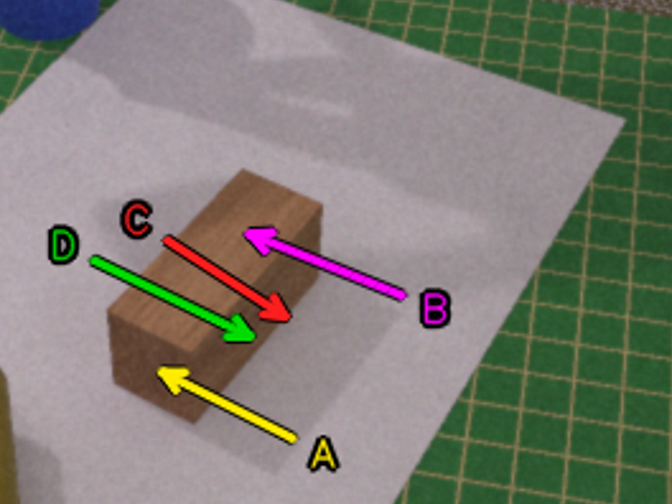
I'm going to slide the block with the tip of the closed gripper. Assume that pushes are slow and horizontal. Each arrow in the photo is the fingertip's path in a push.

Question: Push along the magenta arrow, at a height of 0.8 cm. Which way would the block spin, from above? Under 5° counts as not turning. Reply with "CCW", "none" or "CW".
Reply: CCW
